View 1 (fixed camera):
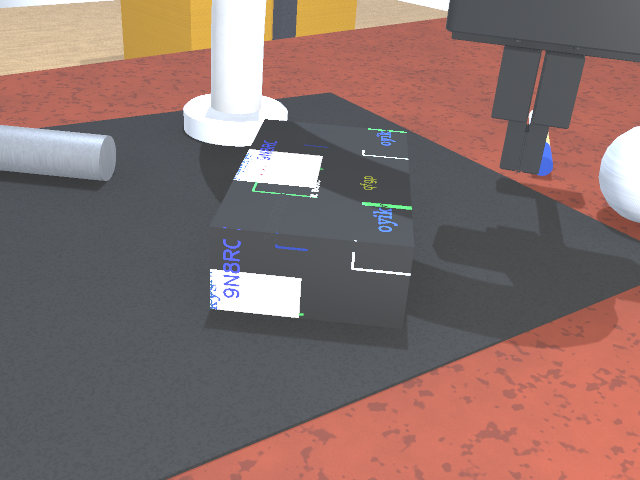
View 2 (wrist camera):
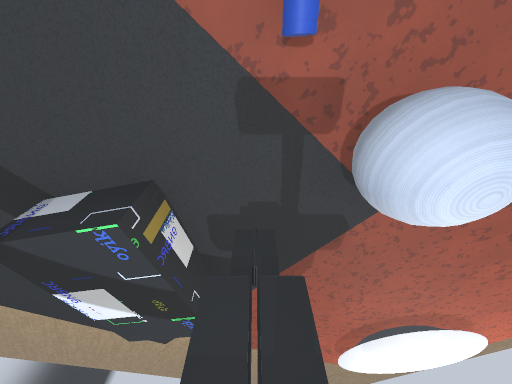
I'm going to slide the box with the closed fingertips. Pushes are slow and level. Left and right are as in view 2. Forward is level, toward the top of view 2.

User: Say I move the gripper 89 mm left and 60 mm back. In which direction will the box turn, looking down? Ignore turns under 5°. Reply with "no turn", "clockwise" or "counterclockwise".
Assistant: no turn

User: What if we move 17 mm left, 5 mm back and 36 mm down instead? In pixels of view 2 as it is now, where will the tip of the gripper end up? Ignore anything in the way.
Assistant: (234, 207)

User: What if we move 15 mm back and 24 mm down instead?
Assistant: (254, 226)

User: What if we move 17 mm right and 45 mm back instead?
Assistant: (276, 276)
